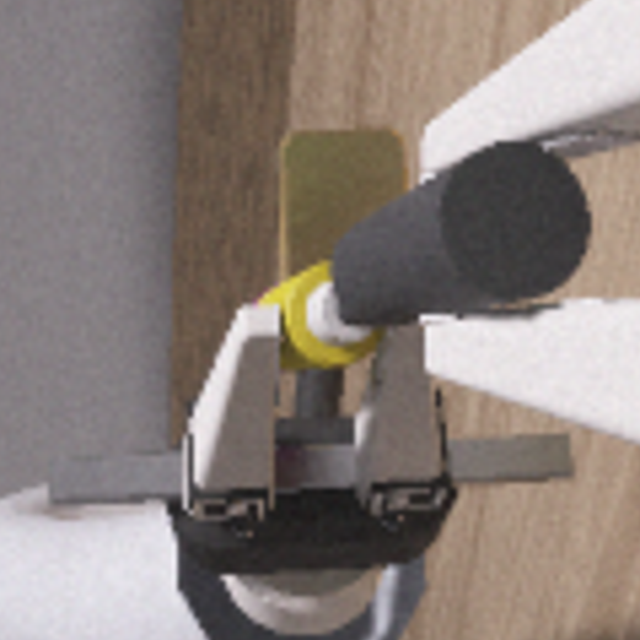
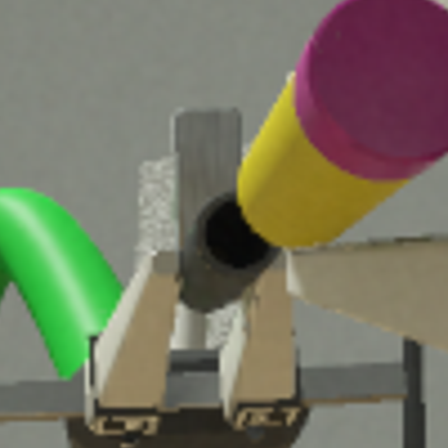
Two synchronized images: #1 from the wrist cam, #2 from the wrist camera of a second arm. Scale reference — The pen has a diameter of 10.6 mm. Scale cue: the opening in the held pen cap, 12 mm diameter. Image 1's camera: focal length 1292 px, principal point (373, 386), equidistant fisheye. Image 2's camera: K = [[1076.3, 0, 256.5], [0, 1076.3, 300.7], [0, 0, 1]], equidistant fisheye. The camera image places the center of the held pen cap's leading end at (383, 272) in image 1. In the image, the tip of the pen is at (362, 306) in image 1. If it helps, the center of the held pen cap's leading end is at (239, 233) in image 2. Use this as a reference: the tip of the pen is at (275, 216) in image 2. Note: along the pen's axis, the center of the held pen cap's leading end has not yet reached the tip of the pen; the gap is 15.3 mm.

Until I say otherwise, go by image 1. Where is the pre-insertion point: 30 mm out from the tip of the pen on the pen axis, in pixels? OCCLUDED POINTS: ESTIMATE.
(411, 290)

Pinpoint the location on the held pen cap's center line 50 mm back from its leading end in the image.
(495, 228)

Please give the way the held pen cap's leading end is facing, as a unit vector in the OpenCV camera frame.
[-0.22, 0.00, 0.98]

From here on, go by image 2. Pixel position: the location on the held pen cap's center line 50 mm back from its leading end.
(208, 274)

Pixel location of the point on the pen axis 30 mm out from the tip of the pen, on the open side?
(248, 248)

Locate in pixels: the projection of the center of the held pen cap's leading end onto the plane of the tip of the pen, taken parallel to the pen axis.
(252, 216)

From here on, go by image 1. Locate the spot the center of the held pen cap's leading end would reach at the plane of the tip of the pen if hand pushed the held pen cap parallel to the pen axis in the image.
(360, 281)
